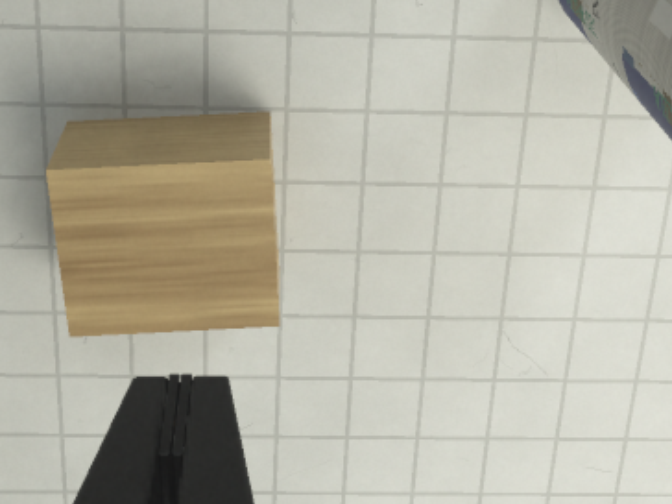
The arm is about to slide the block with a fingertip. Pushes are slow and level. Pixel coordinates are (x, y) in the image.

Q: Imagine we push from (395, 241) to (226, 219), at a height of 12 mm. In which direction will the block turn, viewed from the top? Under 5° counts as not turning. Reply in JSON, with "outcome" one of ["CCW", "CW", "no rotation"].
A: {"outcome": "no rotation"}
